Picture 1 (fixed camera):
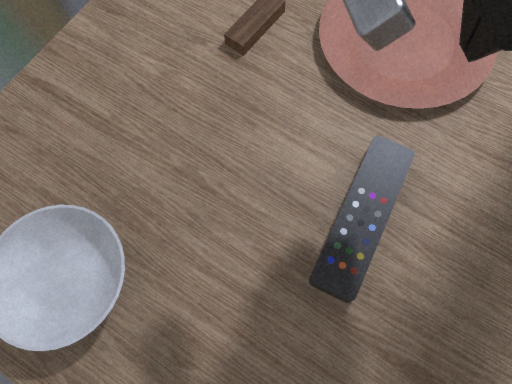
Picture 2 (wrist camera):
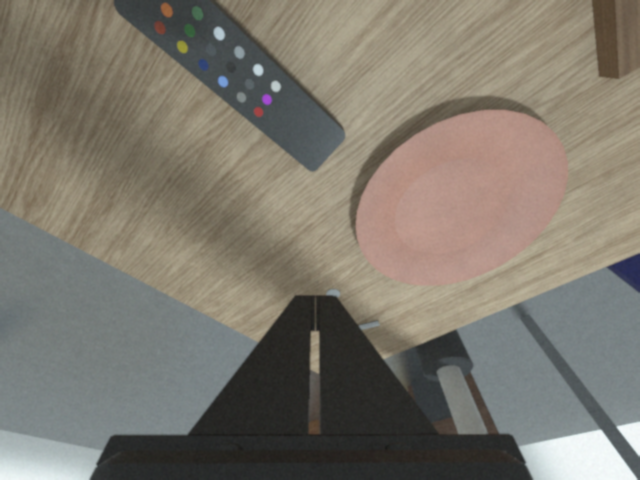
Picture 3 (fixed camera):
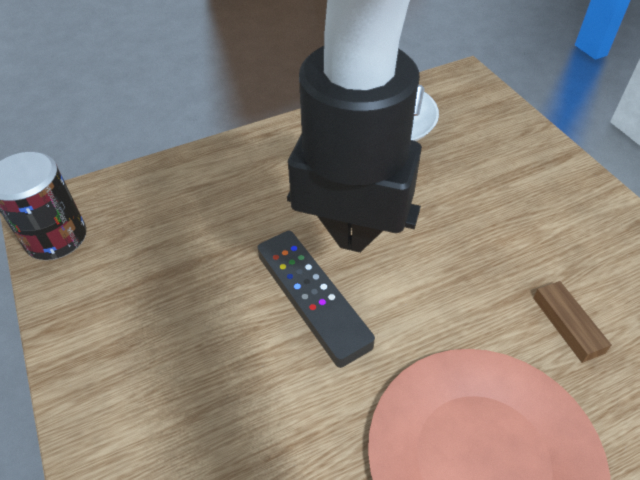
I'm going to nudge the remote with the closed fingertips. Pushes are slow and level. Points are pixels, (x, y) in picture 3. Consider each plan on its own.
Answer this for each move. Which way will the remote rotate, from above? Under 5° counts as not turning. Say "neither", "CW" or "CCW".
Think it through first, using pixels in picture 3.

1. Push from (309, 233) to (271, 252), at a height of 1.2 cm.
Center of mass: (312, 294)
Looking along the push, its line passes 7.4 cm right of the center of mass.
Pushing on the right turns it counterclockwise.
Answer: CCW

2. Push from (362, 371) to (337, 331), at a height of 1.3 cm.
Center of mass: (312, 294)
The line of the push goes through the center of mass.
That leaves almost no lever to turn it.
Answer: neither

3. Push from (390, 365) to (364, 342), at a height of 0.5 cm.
Center of mass: (312, 294)
Looking along the push, its line passes 0.1 cm right of the center of mass.
That leaves almost no lever to turn it.
Answer: neither
